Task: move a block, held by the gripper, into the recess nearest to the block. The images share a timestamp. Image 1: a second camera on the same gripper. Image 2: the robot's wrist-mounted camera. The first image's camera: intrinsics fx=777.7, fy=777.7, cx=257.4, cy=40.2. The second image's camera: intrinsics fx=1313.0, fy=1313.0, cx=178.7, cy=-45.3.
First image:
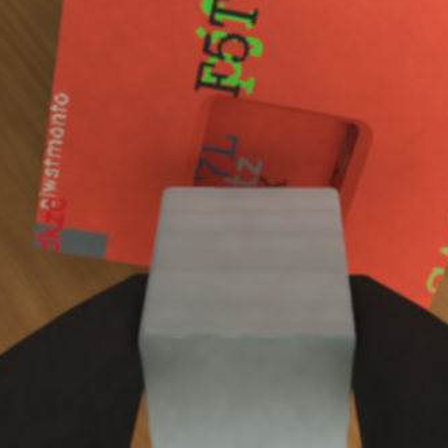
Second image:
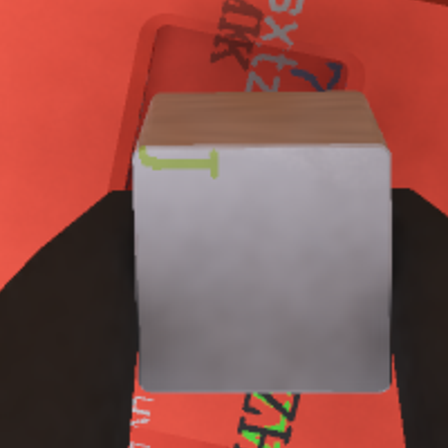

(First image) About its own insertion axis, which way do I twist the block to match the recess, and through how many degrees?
Clockwise, through 13 degrees.
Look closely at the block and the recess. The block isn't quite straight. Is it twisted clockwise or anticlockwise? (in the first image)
anticlockwise
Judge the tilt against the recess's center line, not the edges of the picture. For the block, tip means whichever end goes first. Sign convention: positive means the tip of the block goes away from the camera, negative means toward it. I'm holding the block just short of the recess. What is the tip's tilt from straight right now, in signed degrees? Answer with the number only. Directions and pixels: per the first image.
-5
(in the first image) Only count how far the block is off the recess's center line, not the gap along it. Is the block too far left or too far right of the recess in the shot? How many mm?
Left, 3.4 mm
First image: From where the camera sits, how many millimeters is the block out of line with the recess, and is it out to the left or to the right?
3.4 mm, to the left
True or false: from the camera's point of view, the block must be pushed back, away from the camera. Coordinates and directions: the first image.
True
